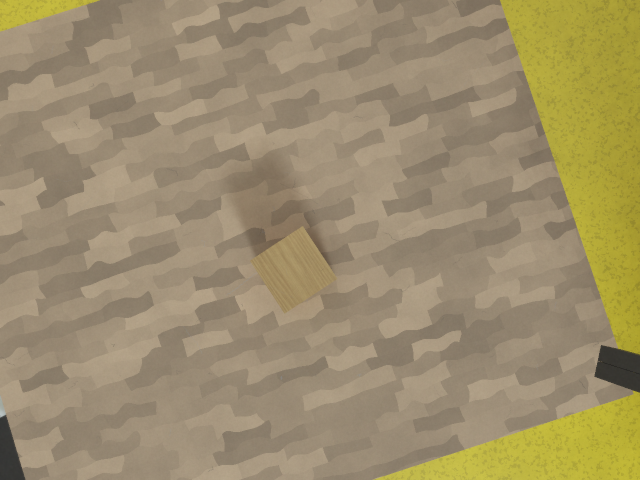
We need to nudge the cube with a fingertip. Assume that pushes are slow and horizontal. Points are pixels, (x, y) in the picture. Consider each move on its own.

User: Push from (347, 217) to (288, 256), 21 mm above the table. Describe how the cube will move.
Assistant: It slides, and turns counterclockwise by about 30° (seen from above).

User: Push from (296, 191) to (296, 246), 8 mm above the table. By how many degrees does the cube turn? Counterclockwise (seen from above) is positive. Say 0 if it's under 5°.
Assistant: -13

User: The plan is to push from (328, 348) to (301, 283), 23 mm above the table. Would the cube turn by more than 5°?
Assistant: No.
